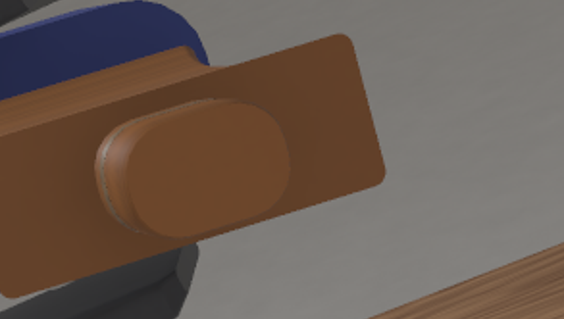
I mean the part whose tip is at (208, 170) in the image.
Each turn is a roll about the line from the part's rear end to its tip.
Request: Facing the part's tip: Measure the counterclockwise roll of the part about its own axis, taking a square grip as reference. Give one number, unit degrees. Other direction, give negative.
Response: -14
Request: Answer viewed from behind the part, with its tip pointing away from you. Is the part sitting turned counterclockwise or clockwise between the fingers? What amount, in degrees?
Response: Counterclockwise, 14 degrees
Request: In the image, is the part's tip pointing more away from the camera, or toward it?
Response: Toward
